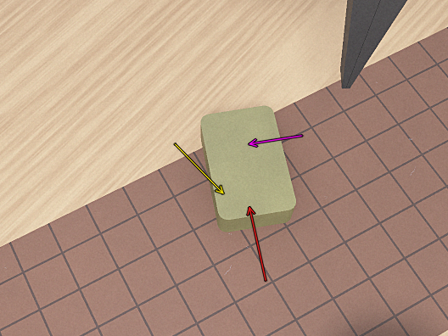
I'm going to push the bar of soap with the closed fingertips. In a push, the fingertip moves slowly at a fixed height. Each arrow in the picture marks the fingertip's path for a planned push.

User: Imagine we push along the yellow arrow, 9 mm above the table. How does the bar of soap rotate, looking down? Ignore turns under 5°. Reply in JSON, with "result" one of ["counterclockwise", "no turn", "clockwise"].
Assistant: {"result": "counterclockwise"}
